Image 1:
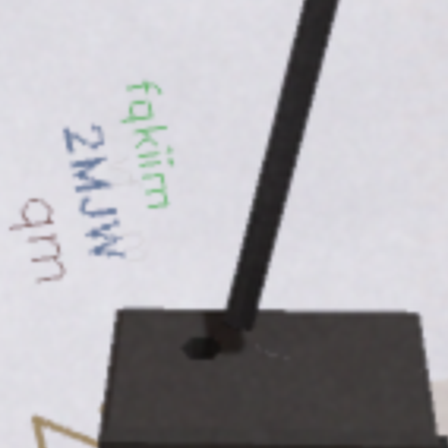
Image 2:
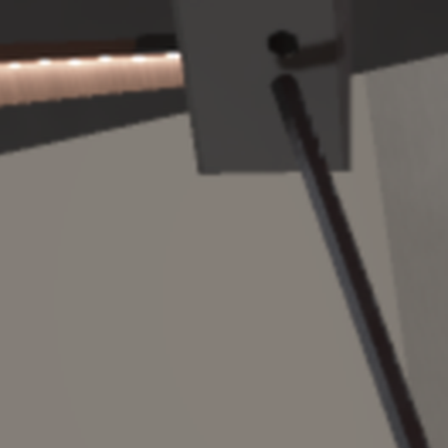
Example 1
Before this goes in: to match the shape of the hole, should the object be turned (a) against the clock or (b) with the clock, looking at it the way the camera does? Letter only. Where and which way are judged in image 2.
b
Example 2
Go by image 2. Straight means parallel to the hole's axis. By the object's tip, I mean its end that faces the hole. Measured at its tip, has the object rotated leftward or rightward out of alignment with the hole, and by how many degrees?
Leftward, 18°
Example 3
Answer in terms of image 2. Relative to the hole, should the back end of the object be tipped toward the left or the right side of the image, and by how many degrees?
Toward the left side, 18 degrees
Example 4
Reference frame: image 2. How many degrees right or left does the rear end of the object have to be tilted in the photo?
18° left.
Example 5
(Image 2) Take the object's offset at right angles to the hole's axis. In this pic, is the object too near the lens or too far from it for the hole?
Too far
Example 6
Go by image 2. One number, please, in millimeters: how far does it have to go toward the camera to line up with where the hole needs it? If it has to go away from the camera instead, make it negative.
+3 mm
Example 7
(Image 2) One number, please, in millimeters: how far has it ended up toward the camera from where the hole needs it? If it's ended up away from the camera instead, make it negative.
-3 mm
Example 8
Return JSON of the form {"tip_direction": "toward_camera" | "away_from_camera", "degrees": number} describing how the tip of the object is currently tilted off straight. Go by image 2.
{"tip_direction": "toward_camera", "degrees": 12}
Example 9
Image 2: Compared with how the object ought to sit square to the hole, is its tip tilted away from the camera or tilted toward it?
Toward it
